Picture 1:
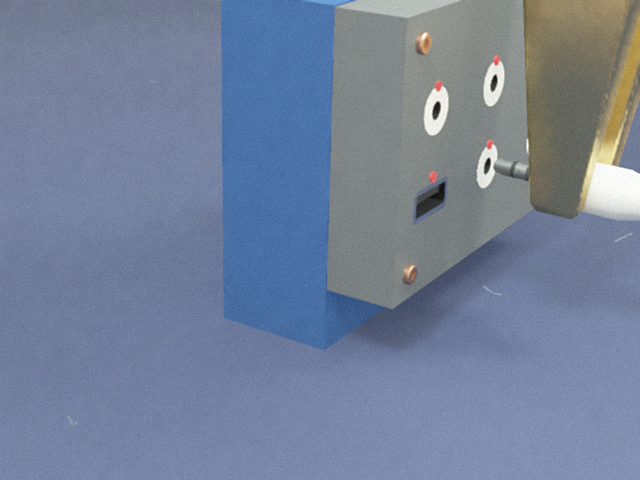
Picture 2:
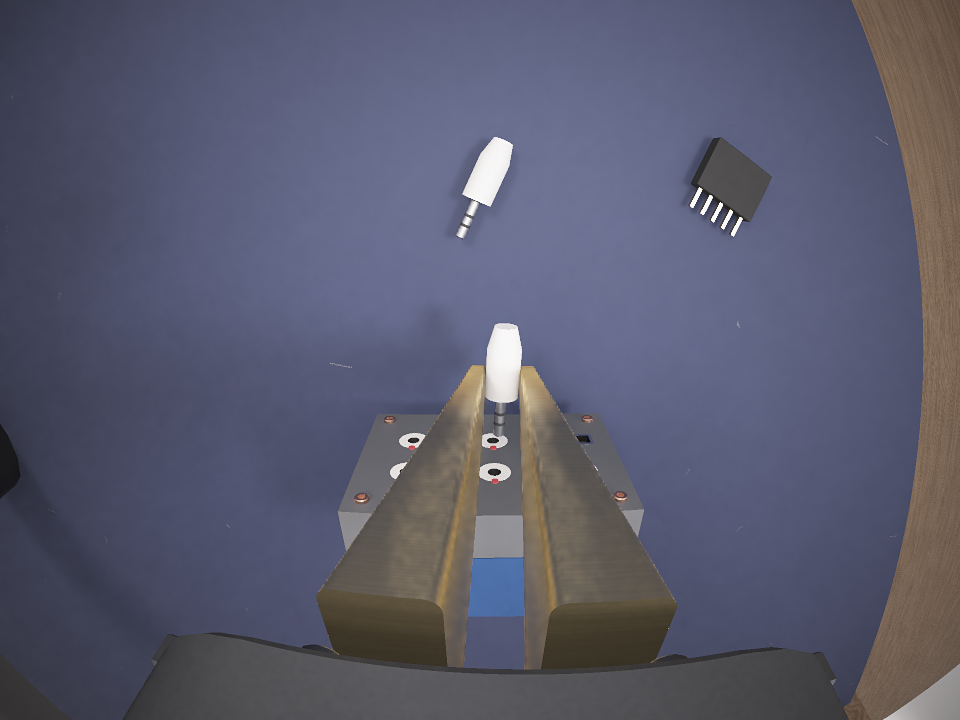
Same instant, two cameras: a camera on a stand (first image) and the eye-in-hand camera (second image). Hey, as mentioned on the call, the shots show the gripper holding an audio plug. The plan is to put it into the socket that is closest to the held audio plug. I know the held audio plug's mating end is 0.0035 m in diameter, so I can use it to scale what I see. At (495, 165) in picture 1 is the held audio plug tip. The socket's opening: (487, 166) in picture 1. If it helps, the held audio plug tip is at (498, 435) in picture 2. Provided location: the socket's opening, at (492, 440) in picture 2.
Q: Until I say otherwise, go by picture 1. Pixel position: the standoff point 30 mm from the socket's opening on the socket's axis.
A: (621, 194)

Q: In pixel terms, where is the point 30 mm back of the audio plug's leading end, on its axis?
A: (629, 196)

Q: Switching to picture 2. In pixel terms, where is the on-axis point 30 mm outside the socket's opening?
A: (493, 353)

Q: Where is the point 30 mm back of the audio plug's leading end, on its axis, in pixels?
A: (504, 346)

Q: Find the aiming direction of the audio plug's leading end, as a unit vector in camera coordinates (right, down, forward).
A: [-0.04, 0.94, 0.35]

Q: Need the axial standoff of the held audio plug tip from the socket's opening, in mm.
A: 2.7 mm

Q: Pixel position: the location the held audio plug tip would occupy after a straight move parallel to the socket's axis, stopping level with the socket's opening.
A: (498, 442)

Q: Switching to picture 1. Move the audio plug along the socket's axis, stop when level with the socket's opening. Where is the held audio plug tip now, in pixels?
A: (484, 162)

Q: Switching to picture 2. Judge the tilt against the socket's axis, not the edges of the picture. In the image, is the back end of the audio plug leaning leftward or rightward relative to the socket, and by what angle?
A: Rightward, 2.9°

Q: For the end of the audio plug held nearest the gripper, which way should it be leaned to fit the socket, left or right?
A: left

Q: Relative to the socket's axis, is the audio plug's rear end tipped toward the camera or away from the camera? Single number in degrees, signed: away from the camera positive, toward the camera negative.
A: 0.3

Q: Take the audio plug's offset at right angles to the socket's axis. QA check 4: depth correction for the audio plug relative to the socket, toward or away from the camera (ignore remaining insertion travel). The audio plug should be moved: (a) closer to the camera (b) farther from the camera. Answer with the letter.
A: b
